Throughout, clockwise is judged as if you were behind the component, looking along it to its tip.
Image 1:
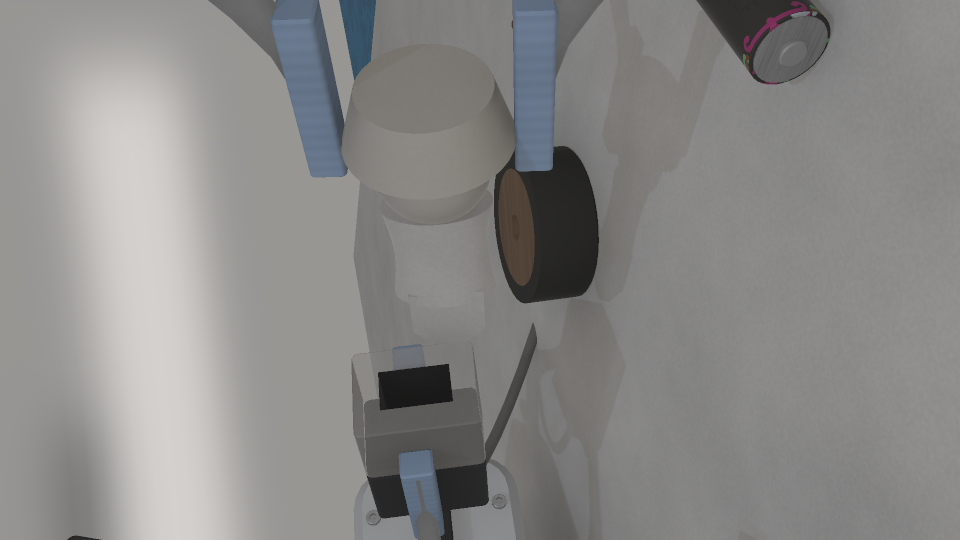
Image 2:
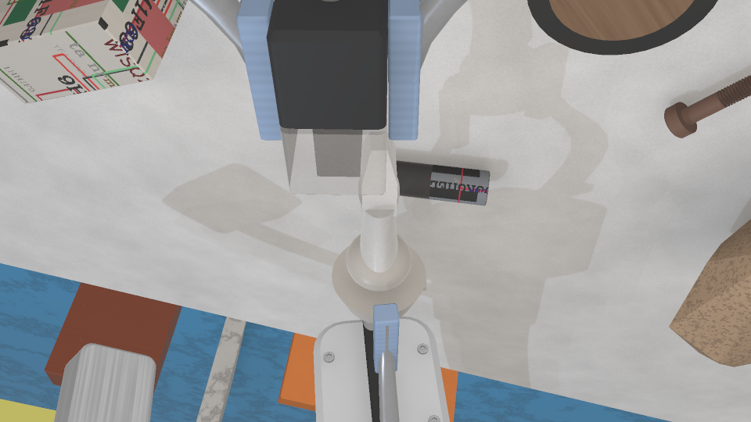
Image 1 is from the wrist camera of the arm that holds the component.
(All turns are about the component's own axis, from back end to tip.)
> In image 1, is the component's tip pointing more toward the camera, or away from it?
away
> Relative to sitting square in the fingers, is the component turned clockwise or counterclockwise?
counterclockwise
